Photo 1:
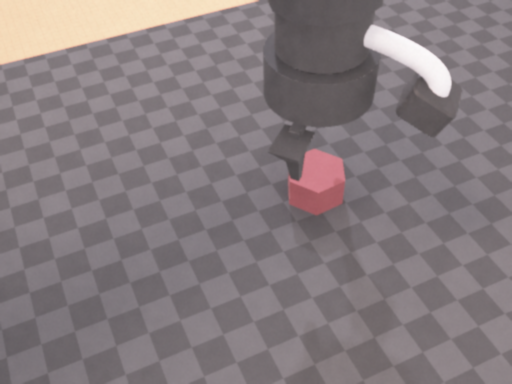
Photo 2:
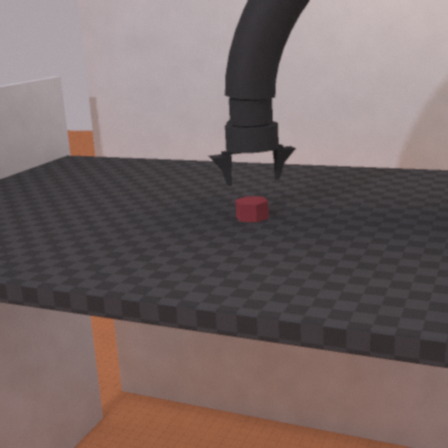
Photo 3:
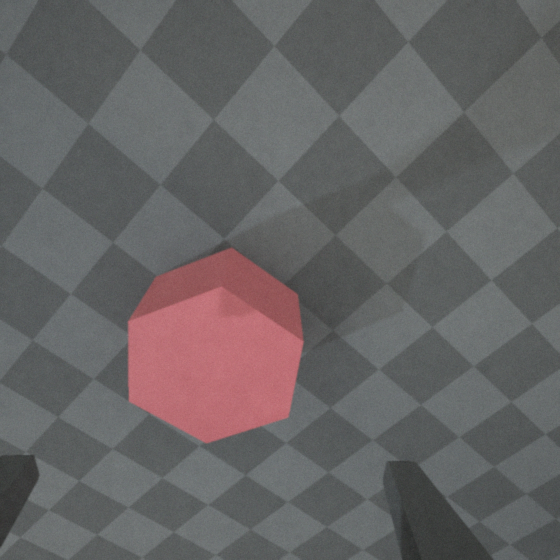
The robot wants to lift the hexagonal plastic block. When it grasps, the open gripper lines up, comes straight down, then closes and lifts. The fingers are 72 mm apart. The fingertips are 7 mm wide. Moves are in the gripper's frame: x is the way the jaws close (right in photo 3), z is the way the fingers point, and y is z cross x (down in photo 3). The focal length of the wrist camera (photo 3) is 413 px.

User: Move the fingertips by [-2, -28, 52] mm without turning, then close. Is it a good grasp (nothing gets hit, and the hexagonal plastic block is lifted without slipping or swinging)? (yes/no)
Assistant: no
